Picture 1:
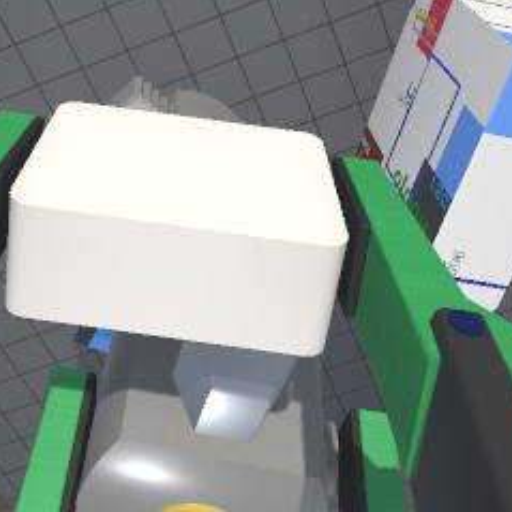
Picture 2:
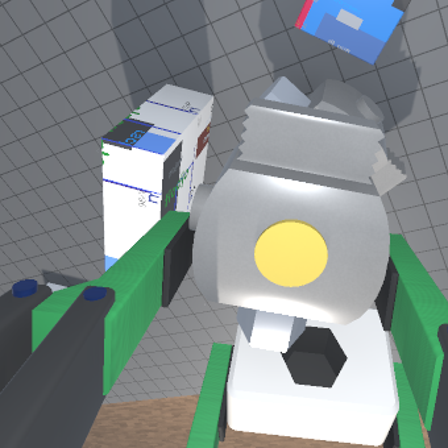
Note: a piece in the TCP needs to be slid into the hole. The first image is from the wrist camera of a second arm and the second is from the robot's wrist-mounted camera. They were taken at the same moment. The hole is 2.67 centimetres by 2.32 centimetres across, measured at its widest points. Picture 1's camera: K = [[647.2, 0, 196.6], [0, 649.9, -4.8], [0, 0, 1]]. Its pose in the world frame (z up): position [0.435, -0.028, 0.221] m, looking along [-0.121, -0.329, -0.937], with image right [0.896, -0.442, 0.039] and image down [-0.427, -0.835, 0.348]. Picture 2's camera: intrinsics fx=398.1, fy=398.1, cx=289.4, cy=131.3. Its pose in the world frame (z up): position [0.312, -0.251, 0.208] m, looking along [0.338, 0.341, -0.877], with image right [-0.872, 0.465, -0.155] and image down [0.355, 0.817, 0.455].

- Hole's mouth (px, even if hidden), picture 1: (170, 279)
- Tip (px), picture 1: (243, 342)
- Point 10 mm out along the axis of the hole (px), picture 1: (165, 317)
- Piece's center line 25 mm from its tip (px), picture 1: (219, 397)
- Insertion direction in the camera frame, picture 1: [0.12, -0.95, -0.28]
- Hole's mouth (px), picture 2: (313, 354)
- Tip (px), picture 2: (269, 326)
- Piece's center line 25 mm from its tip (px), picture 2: (282, 269)
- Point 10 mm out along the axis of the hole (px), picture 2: (316, 339)
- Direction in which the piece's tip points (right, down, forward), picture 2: [-0.19, 0.95, 0.27]
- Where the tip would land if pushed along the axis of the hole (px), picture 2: (267, 348)
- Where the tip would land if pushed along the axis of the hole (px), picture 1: (252, 289)

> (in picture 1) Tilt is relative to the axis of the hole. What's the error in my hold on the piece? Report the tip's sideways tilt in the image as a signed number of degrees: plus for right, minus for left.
7°

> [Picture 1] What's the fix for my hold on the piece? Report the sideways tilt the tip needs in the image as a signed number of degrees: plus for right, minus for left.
-7°

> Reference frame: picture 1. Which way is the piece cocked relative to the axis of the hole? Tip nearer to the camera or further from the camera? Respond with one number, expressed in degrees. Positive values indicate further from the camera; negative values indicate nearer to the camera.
-16

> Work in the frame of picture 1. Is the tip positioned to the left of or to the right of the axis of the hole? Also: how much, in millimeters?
17.9 mm right

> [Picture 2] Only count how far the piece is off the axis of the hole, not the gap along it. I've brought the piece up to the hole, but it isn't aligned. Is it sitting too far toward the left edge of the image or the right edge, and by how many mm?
The left edge, 17.9 mm

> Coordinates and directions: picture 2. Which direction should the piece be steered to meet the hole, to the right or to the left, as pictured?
It should be steered to the right.
